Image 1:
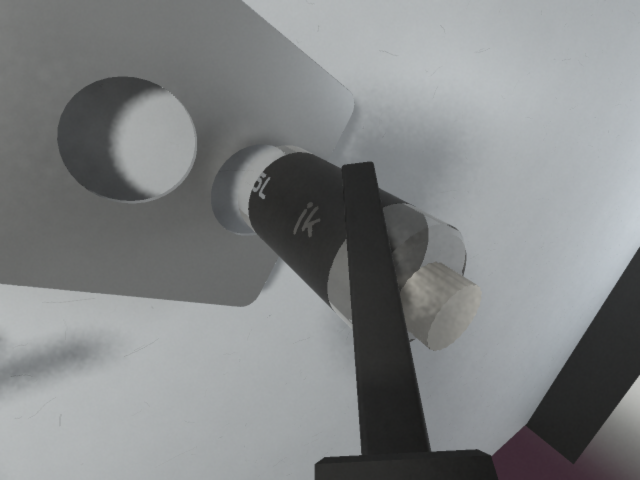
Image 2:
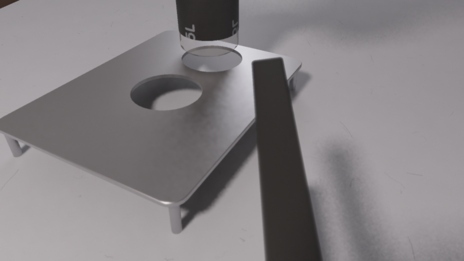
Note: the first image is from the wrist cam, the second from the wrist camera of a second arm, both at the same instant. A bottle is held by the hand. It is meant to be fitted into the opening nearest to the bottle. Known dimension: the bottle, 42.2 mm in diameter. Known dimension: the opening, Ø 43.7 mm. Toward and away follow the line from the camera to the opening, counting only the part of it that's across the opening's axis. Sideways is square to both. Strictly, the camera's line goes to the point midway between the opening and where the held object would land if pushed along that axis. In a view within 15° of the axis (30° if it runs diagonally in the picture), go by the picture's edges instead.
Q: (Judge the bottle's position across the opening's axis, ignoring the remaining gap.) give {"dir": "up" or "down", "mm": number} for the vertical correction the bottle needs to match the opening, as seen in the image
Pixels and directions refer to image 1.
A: {"dir": "down", "mm": 6.5}

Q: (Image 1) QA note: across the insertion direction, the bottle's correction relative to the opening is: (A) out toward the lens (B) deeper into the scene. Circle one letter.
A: A

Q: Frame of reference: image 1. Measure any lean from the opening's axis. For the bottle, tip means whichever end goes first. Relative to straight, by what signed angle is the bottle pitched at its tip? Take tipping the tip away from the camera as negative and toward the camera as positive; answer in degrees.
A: -3°

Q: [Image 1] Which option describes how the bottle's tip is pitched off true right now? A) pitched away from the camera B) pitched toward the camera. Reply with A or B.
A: A

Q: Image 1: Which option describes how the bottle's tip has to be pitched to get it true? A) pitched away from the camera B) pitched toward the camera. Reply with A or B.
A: B
